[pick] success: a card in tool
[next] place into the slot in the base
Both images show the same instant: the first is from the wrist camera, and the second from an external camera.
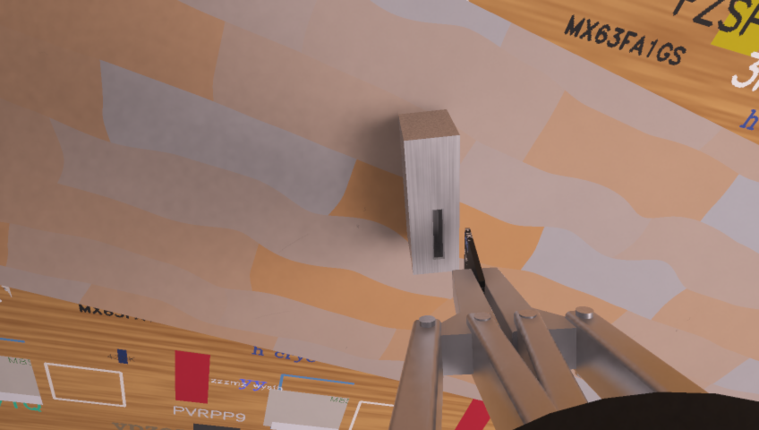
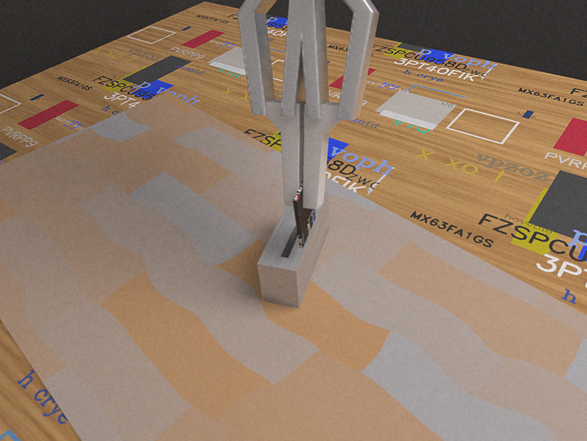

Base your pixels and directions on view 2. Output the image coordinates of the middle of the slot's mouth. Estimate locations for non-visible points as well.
(291,240)

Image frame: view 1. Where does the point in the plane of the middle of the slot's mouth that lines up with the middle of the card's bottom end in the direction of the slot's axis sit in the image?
(462,236)

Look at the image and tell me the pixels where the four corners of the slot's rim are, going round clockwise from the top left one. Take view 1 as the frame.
(432,211), (442,210), (443,257), (434,258)

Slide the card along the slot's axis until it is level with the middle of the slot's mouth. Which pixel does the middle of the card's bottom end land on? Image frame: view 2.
(308,246)

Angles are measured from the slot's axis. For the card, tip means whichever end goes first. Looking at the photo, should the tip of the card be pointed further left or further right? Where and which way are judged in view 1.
It should be pointed further left.

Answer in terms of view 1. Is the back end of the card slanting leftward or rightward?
It slants leftward.

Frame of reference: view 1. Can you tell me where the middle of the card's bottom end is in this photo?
(466,250)

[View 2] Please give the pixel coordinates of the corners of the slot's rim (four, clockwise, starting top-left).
(294,224), (301,225), (287,257), (280,255)

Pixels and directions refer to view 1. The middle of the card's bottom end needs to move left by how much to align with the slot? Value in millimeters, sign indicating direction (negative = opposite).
9.9

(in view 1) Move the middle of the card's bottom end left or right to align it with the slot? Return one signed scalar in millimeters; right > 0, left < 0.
-9.9

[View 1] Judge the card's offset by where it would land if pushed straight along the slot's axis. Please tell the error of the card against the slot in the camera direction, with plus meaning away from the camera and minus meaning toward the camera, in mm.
+4.5 mm

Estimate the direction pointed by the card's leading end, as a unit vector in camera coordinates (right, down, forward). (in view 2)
[0.11, 0.75, 0.65]

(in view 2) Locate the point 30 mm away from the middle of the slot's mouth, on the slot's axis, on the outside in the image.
(287,198)

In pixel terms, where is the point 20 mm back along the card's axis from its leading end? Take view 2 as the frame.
(304,203)

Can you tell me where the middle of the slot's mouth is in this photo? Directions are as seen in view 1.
(438,235)

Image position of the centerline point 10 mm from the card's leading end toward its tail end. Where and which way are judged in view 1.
(470,265)

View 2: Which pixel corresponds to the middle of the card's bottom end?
(307,232)

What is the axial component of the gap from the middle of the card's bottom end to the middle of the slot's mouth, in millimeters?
10.0

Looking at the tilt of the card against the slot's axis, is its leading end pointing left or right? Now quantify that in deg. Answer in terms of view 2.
3° right

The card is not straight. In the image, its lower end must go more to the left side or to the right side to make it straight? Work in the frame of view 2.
left

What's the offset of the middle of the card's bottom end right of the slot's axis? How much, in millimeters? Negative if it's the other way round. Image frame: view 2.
9.3
